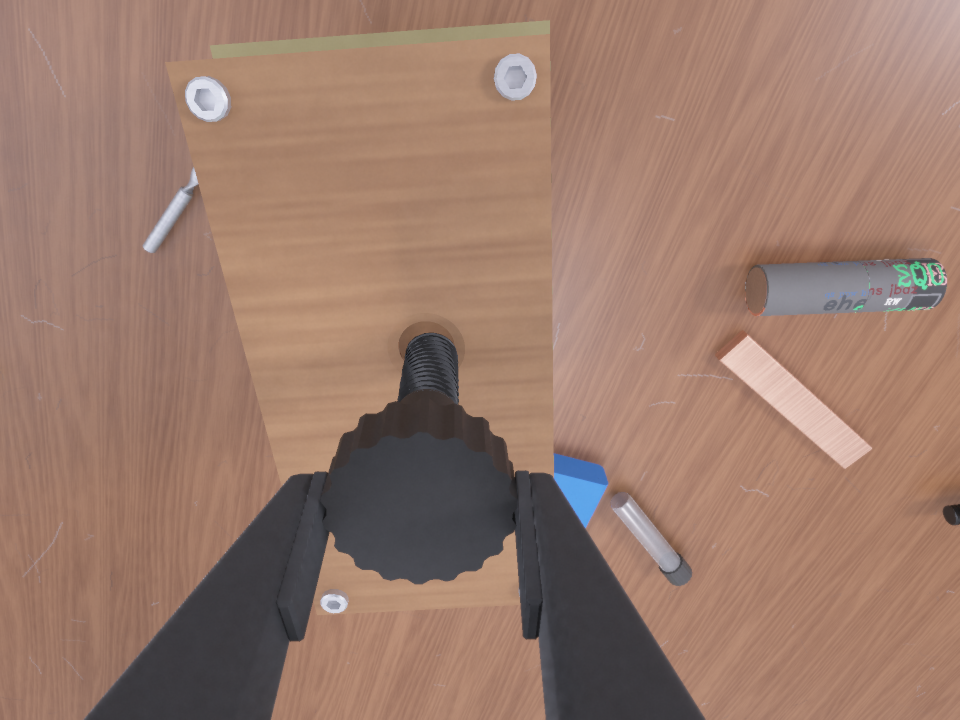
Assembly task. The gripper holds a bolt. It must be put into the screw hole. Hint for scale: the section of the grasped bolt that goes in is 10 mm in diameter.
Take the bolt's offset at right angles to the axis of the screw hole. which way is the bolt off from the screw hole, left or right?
right

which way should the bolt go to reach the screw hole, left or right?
left

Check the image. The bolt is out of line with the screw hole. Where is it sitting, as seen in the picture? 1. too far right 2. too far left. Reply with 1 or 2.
1

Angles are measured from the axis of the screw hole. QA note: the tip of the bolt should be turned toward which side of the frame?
Right

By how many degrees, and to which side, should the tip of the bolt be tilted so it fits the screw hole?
2° to the right

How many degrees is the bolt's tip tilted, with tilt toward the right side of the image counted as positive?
-2°
